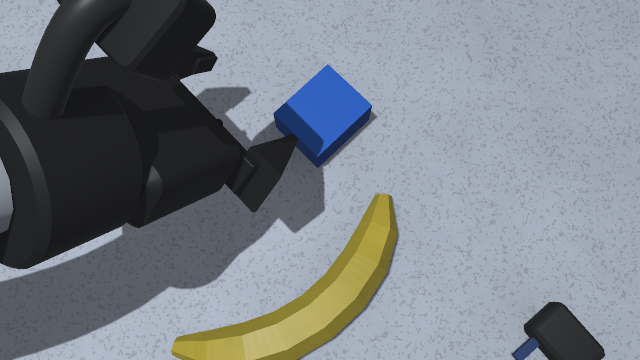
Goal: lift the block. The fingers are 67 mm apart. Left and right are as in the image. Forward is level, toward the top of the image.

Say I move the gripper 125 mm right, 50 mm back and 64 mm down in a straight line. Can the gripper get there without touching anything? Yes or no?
No
